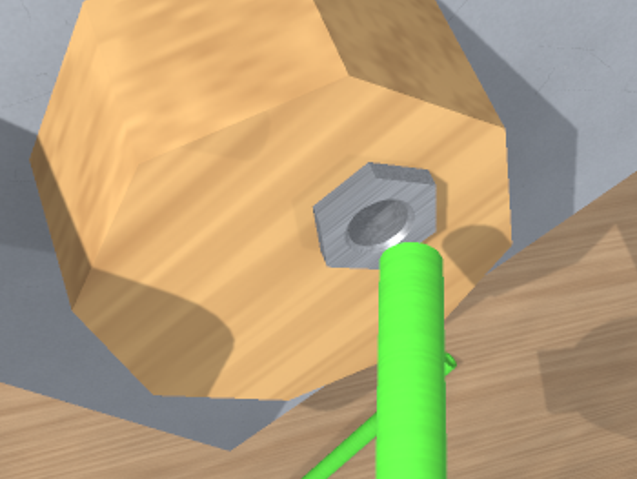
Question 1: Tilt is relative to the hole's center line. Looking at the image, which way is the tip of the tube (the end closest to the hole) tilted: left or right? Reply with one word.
right
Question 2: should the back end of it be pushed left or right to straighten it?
right
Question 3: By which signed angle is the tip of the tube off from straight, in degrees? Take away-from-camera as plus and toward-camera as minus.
+7°
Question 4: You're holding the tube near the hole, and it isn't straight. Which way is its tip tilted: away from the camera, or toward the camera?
away
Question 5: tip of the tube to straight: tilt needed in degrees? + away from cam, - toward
-7°
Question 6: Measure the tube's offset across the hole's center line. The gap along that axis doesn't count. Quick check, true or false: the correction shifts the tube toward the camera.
False
